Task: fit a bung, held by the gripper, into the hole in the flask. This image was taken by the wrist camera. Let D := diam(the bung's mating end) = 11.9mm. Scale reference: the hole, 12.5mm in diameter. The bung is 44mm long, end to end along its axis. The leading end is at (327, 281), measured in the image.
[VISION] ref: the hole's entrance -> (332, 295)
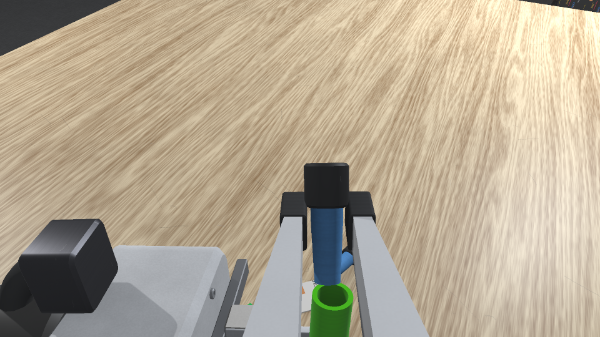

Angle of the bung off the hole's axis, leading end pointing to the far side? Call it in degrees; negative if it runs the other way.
-26
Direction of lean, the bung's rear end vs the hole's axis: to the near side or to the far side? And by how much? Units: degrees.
26° to the far side
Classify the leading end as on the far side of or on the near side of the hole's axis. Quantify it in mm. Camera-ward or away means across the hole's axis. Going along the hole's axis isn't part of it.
7 mm to the near side
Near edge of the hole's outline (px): (331, 306)
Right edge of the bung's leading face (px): (340, 282)
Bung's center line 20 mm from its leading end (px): (326, 228)
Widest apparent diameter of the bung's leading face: 26 px
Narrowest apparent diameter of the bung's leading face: 7 px
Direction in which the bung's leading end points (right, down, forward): [0.01, 1.00, 0.03]
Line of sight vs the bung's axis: 75°
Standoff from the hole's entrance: 13 mm
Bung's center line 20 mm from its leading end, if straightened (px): (331, 238)
